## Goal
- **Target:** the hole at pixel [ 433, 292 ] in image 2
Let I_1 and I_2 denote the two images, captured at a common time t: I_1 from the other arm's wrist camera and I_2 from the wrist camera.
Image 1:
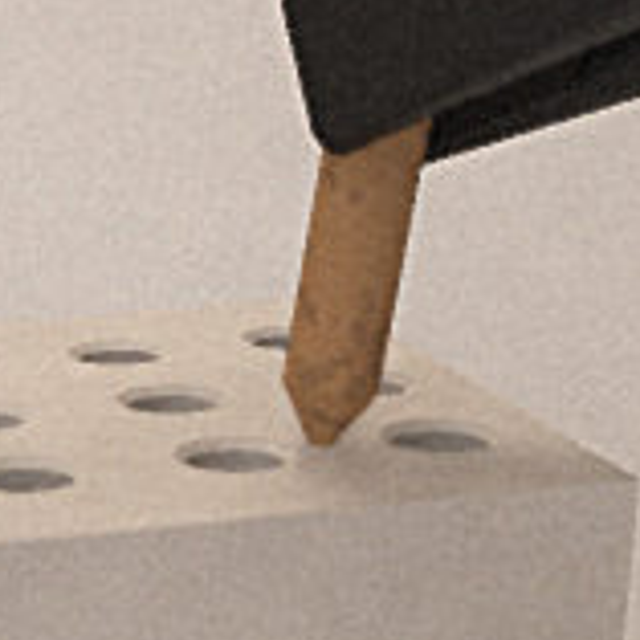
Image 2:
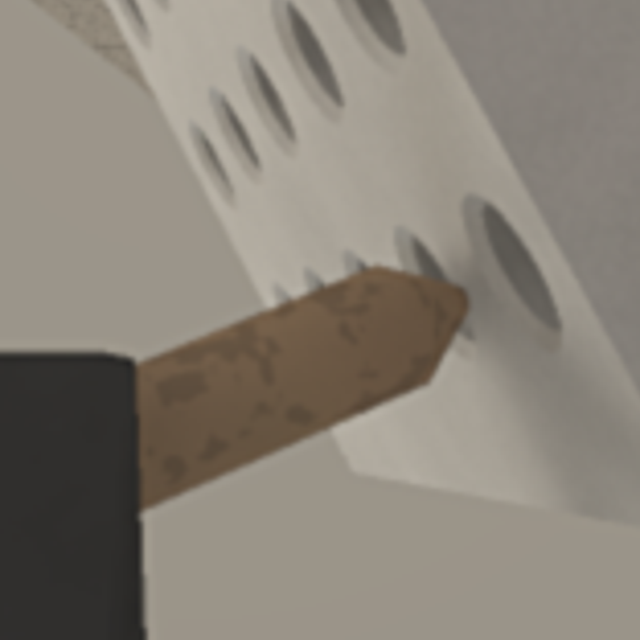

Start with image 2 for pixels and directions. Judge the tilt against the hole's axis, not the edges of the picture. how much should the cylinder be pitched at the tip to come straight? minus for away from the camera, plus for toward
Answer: +11°
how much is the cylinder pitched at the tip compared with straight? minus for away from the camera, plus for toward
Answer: -11°
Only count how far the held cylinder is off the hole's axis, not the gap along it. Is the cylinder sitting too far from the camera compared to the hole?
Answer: No
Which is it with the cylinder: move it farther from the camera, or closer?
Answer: Move it farther from the camera, 9.2 mm.
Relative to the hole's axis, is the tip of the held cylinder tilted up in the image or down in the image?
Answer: down
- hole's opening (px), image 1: (235, 453)
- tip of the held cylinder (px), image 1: (319, 445)
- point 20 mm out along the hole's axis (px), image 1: (239, 271)
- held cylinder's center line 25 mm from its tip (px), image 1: (361, 213)
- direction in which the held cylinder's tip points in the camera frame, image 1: [-0.14, 0.95, 0.27]
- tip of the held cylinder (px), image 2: (462, 298)
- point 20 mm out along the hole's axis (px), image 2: (238, 399)
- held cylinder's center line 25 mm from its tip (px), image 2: (200, 410)
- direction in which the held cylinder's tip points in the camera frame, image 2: [0.89, -0.30, 0.35]
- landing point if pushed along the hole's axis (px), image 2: (466, 296)
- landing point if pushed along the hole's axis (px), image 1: (319, 448)
